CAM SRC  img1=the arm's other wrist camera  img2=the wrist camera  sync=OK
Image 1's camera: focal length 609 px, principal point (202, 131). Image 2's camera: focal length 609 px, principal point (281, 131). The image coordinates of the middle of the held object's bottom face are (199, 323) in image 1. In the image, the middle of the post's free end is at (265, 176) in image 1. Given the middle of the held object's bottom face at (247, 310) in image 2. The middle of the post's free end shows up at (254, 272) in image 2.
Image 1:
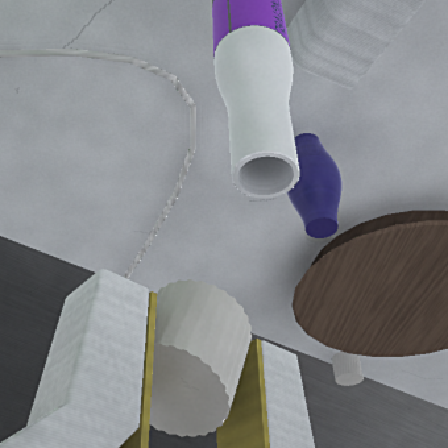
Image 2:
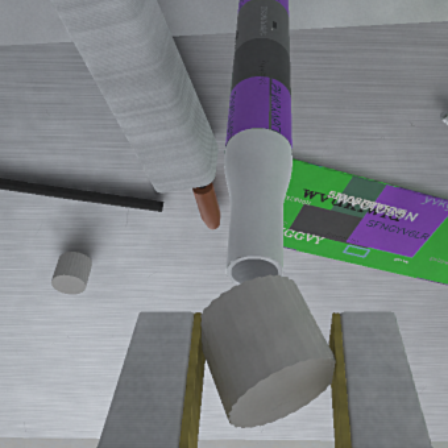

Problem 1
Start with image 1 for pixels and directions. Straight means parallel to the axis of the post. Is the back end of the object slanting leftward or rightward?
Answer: It slants leftward.
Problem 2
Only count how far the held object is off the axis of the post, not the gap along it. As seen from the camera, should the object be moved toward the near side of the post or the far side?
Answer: near
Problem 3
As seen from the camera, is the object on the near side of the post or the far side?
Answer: far
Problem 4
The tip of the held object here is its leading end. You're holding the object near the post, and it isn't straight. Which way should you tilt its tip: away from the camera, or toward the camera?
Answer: toward
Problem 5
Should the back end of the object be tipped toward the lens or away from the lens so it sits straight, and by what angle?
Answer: Away from the lens, 18.6°
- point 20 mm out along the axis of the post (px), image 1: (277, 281)
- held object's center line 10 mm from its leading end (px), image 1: (178, 371)
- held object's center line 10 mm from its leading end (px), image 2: (274, 370)
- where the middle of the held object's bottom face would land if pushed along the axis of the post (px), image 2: (251, 214)
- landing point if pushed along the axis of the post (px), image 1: (199, 228)
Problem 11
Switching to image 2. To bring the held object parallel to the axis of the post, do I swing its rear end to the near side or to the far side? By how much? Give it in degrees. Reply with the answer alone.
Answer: 1.3° to the near side
